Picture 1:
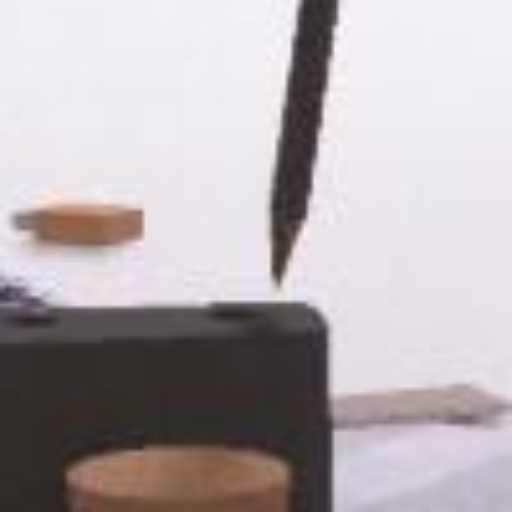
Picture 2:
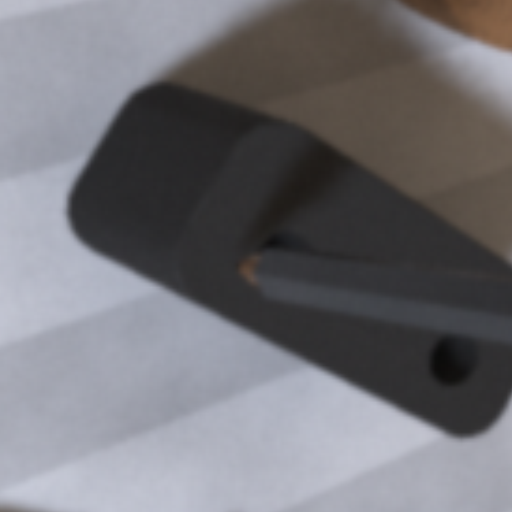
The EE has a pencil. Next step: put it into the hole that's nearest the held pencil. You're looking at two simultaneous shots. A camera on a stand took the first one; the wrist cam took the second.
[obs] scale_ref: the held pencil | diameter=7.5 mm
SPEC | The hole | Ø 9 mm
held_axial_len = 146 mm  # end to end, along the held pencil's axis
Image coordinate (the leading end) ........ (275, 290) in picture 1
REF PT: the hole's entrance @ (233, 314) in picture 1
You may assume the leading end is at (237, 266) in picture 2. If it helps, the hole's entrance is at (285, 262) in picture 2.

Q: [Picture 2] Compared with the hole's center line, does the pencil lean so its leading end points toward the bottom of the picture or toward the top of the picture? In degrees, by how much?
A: 7° down
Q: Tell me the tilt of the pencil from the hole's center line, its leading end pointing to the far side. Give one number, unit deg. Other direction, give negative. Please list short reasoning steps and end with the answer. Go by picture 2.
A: If it were straight, the pencil would be seen about 30° from end-on
It's seen about 23° from end-on
Its rear end leans 30 - 23 = 7° to the near side, so its leading end points to the far side
Answer: 7
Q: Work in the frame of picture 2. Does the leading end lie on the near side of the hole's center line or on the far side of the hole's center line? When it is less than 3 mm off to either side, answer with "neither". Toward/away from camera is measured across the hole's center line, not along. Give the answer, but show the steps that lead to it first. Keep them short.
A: Picture 2: leading end at (237, 266), hole at (285, 262)
Picture 1: leading end at (275, 290), hole at (233, 314)
Let g be the gap along the axis, d the offset away from picture 2's camera, and s the offset downward in picture 2
s ≈ 3.2 mm
In picture 2 it looks -5.3 mm out along the axis: 0.51 g + 0.86 d - 0.01 s = -5.3
In picture 1 it looks 3.9 mm out along the axis: 0.98 g - 0.03 d + 0.18 s = 3.9
Solving: g = 3.1 mm, d = -8.0 mm
Answer: Near side
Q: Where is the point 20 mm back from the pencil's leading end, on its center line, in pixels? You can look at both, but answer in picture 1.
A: (292, 177)
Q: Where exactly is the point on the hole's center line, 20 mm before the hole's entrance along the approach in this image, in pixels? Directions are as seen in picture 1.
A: (231, 197)
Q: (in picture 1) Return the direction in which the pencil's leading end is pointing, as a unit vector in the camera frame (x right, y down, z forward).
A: [-0.15, 0.98, 0.15]
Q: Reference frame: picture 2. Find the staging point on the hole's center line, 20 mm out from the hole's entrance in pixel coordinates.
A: (358, 295)
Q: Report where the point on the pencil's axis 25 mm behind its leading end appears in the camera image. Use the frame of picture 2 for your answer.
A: (318, 279)
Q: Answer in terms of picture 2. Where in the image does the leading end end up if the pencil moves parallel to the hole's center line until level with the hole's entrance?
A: (226, 261)
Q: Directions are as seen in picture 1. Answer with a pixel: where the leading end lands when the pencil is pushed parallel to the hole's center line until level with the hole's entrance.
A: (275, 308)
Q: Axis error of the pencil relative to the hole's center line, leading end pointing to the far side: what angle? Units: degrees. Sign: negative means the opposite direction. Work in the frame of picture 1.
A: 5
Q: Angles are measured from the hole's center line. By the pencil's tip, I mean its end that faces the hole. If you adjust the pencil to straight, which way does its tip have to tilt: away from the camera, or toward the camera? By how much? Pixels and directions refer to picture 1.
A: Toward the camera, 5 degrees
